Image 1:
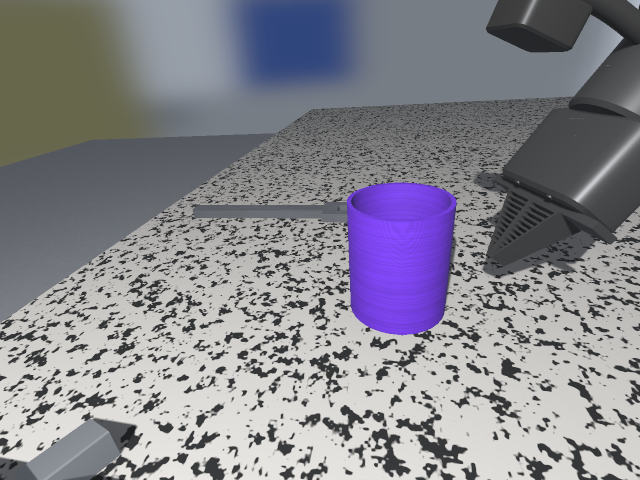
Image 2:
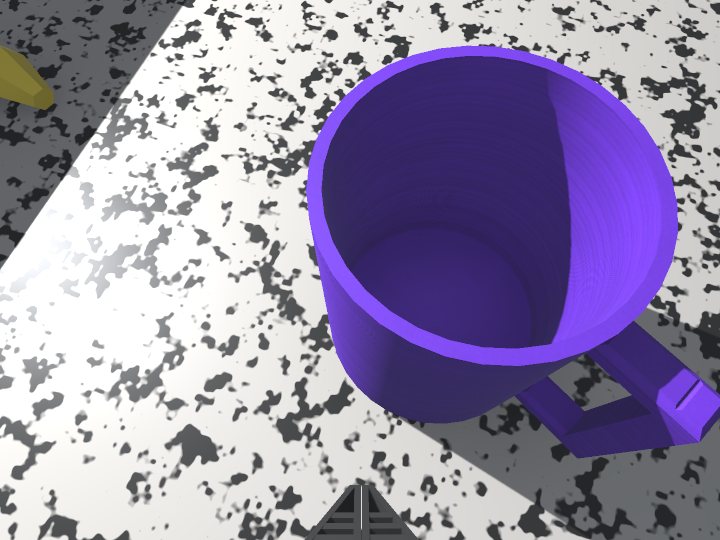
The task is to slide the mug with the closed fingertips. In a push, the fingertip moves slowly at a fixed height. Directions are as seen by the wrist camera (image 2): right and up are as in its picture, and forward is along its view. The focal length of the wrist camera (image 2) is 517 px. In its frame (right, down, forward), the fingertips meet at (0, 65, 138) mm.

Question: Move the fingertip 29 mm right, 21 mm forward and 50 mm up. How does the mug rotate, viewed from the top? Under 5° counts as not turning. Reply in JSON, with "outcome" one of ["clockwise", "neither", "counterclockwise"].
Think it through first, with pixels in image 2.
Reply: The push goes from (361, 511) to (454, 315).
In image 2, it goes mostly up.
The center of mass is at (463, 290). Projected to the push's height, it's at (467, 281).
The push's line passes through the center of mass.
Pushing up, through the center of mass, slides it with almost no turn.
Answer: {"outcome": "neither"}
